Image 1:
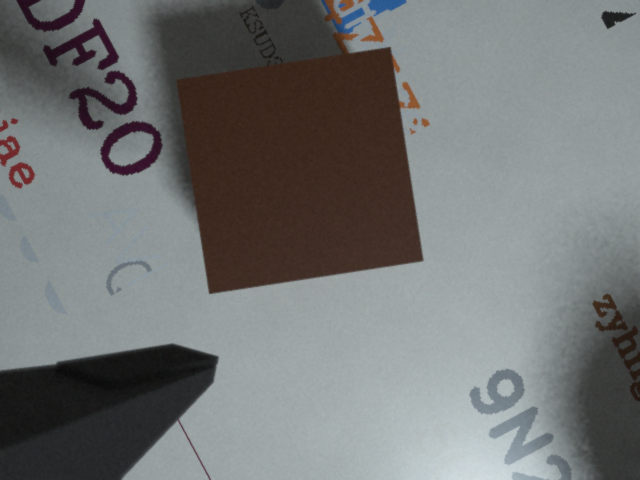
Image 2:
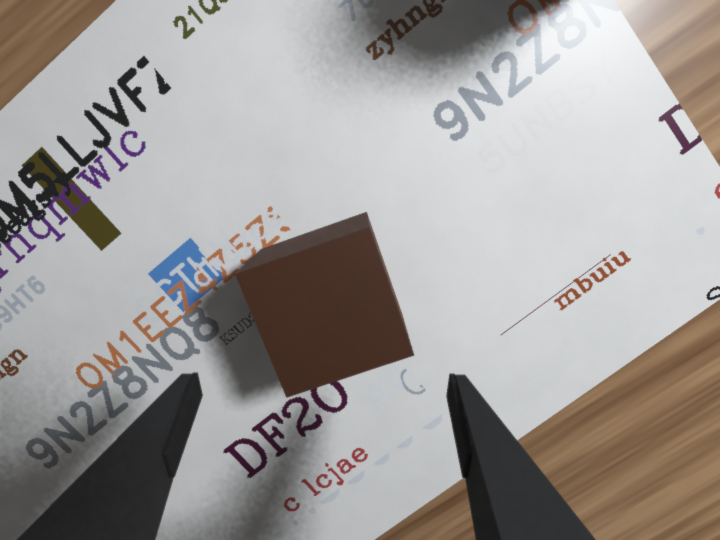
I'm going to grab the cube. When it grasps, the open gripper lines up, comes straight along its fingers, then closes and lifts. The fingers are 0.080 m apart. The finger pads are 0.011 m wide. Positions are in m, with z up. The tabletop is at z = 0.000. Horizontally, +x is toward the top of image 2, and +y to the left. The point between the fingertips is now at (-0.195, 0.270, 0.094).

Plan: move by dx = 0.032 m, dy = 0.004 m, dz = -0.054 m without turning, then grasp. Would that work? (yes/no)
yes

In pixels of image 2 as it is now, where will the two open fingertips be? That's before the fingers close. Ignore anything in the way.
(226, 255) and (418, 256)

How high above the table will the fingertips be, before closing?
0.040 m
